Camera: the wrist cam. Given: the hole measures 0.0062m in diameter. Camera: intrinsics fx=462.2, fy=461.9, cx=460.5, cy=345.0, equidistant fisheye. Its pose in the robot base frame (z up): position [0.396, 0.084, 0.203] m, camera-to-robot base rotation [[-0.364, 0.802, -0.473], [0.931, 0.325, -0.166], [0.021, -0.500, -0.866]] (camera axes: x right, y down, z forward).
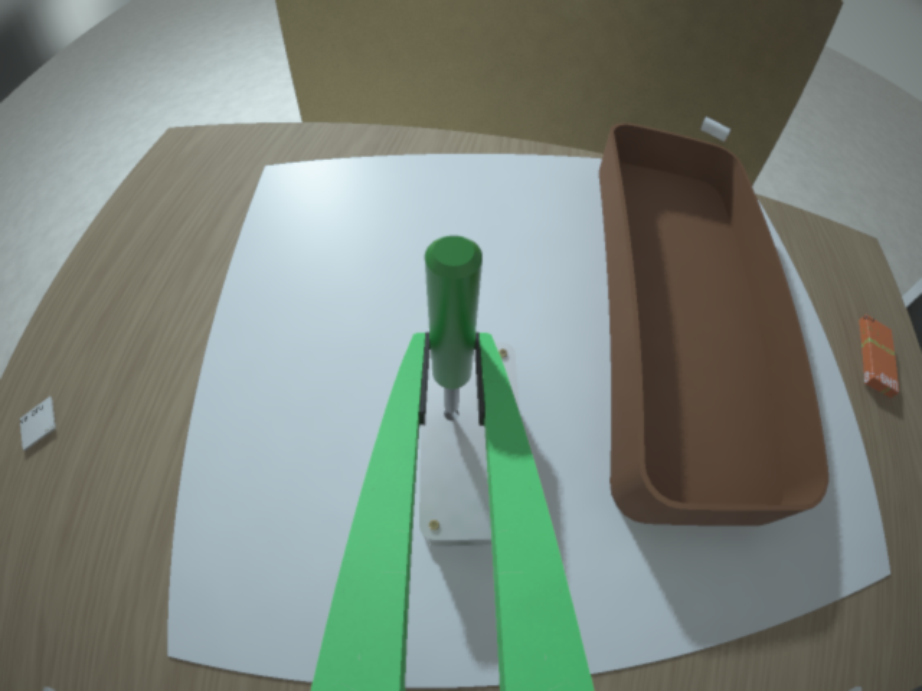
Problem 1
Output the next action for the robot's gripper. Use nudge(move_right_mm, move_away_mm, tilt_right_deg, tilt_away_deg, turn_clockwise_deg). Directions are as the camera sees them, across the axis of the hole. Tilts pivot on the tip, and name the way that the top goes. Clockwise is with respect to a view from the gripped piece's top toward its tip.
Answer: nudge(0.1, -0.1, 0, 0, 0)

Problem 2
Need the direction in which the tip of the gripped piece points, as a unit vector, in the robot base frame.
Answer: [0.00, 0.00, -1.00]

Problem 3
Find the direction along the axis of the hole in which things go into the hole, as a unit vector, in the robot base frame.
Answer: [0.00, 0.00, -1.00]
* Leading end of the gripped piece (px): x=451, y=413
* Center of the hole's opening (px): x=451, y=413
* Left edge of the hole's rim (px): x=443, y=413
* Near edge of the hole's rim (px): x=451, y=421
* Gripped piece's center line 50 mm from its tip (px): x=452, y=352
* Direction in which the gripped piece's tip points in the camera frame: [-0.02, 0.50, 0.87]
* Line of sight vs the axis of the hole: 22°
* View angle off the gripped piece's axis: 22°
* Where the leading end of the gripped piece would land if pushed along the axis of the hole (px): x=451, y=413
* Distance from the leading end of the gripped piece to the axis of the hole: 0 mm
